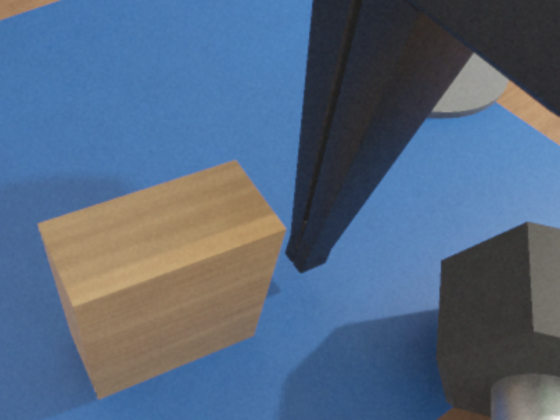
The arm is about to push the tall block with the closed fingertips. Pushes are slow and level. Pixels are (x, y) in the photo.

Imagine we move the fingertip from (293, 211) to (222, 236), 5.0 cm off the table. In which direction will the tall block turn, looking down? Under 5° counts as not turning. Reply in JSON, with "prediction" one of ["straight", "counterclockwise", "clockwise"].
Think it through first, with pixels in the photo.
In the photo, it goes mostly left.
The center of mass is at (162, 288). Projected to the push's height, it's at (162, 258).
The push's line passes through the center of mass.
Pushing left, through the center of mass, slides it with almost no turn.
Answer: {"prediction": "straight"}
